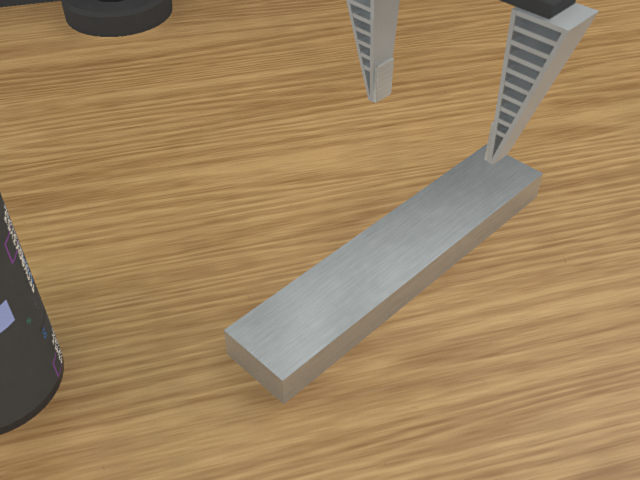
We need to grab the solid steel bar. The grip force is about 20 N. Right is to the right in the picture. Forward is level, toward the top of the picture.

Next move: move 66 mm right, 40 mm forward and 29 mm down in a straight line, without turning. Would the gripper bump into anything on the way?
No
